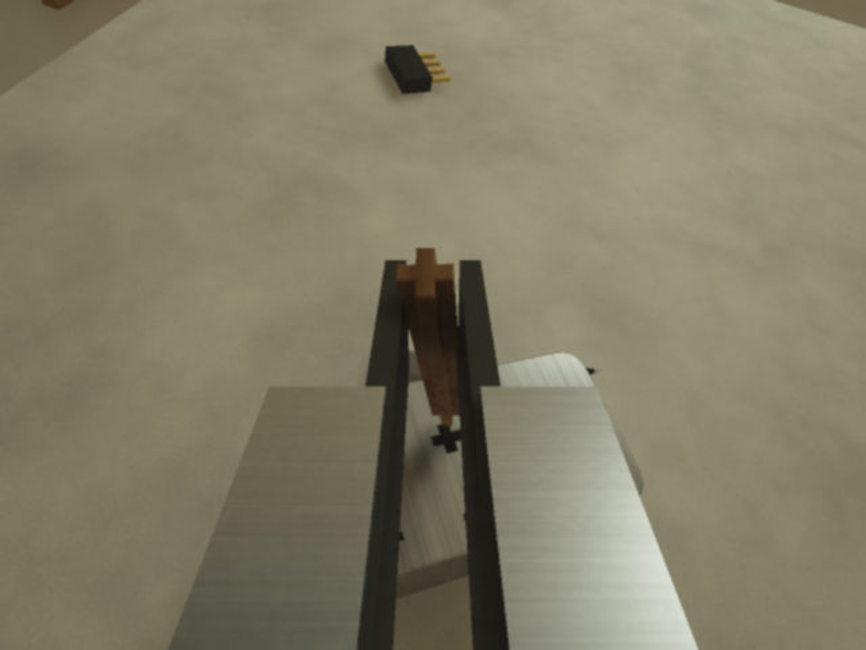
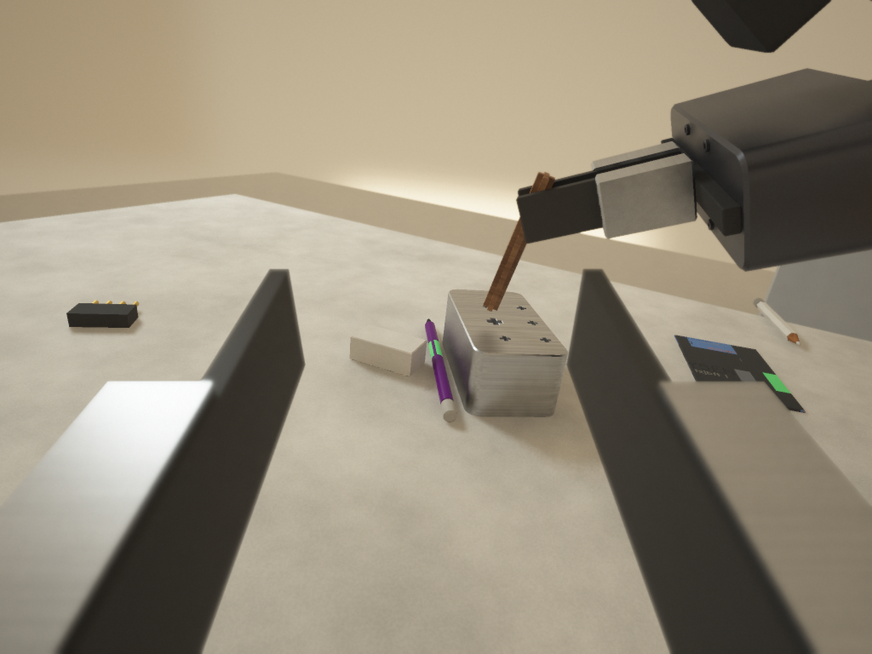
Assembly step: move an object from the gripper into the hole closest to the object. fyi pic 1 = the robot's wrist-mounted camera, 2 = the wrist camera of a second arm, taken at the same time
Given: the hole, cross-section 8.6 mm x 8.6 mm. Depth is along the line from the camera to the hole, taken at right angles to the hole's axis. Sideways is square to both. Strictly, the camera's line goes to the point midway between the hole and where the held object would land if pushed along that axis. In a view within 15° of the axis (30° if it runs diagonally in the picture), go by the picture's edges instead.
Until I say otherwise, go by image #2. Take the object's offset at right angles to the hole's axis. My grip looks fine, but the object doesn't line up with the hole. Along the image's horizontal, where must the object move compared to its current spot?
To the right of it.
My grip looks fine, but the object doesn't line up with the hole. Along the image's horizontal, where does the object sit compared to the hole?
To the left of it.
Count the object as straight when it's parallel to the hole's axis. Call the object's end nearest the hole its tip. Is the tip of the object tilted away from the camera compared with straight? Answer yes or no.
yes
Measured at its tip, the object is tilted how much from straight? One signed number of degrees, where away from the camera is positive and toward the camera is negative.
+12.6°
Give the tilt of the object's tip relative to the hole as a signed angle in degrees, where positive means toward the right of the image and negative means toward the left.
-12.2°
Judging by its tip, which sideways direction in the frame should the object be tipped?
Right
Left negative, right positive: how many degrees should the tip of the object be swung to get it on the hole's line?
12.2°
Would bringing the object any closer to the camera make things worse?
Yes
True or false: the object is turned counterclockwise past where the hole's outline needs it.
False
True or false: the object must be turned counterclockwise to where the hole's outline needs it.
True
